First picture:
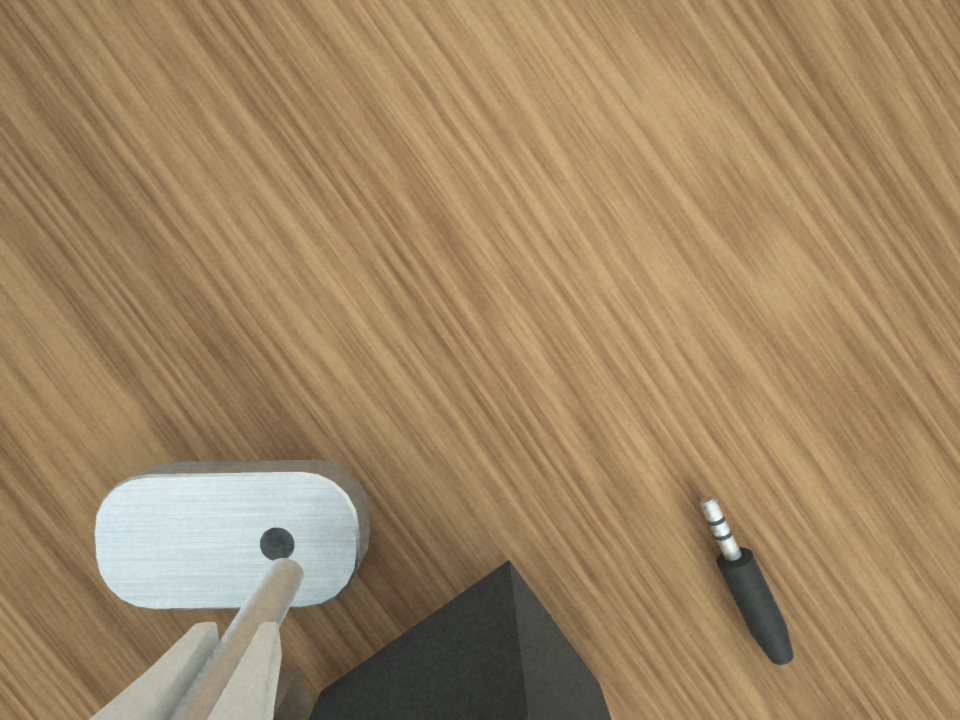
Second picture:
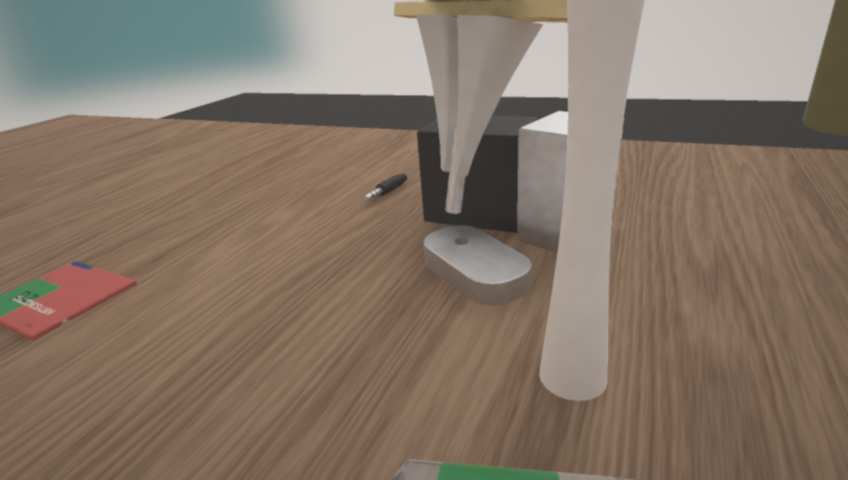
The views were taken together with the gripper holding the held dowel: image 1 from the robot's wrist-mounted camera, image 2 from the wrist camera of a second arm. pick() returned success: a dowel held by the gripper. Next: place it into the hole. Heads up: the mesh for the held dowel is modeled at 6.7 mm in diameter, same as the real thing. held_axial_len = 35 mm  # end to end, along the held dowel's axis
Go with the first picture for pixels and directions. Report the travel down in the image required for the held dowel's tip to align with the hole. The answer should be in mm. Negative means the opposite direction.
0
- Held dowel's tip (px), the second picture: [453, 210]

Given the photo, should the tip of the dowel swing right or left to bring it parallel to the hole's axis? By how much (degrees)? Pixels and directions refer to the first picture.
Left, 1°
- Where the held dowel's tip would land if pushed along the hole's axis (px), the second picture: [454, 236]

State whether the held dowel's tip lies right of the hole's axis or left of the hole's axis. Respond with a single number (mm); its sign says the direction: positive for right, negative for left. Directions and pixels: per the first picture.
6
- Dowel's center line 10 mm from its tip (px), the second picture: [455, 188]
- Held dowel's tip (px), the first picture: [285, 574]

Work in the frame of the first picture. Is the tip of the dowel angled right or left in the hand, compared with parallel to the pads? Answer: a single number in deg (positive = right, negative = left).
1
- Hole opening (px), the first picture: [277, 544]
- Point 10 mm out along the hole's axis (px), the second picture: [460, 220]
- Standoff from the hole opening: 12 mm
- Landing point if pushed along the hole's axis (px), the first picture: [307, 546]
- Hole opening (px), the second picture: [461, 241]
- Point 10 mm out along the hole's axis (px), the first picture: [256, 566]
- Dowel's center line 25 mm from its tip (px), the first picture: [215, 694]

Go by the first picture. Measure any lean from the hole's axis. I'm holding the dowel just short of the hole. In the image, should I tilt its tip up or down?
Down

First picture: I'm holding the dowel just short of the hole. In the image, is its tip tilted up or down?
Up
